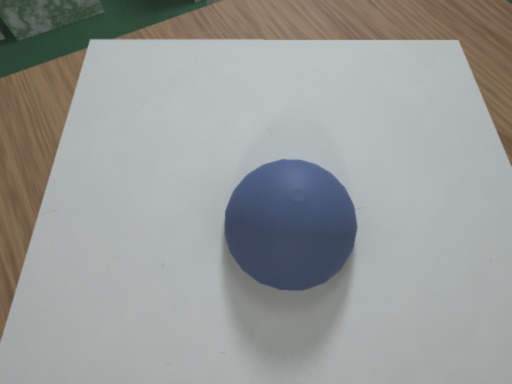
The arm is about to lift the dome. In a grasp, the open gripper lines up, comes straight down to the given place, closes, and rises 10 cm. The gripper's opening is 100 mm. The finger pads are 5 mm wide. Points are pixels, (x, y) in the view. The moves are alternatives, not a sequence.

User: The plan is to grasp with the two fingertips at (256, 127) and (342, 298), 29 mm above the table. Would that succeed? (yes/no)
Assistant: no

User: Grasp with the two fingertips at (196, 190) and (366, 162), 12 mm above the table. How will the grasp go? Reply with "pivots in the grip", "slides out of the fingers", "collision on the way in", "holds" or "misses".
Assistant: slides out of the fingers
